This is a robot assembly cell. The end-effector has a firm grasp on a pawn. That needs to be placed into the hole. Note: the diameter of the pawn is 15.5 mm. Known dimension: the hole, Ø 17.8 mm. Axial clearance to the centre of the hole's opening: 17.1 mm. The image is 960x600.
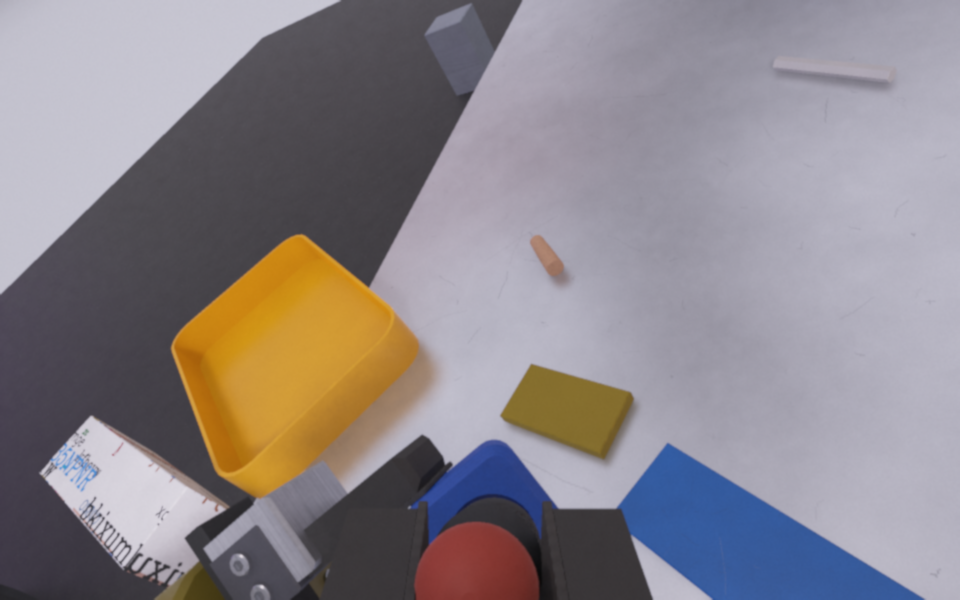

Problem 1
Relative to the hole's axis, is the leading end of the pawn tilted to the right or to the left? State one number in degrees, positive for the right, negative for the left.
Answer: +5

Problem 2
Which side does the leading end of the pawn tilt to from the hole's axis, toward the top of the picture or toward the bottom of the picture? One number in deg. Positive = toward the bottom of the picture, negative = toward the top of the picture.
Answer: +6

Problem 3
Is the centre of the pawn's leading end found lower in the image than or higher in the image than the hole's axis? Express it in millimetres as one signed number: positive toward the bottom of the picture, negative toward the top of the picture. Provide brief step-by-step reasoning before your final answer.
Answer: Leading end at (494, 546), hole at (492, 541)
Gap along the axis ≈ 17.1 mm
Pushed straight in, it lands at (492, 524)
Its miss has a component of 17.1 px toward the top of the picture
Scale that way ≈ 5.42 px/mm
Offset = 17.1 / 5.42 = 3.2 mm
=> -3.2
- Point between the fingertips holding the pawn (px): (484, 552)
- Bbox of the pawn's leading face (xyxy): [451, 500, 538, 595]
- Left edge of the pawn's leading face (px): (451, 546)
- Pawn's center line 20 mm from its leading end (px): (485, 568)
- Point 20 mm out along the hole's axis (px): (495, 572)
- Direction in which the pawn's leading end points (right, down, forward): [0.09, 0.28, 0.96]
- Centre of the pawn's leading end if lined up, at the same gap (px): (495, 567)
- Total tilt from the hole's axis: 8 degrees
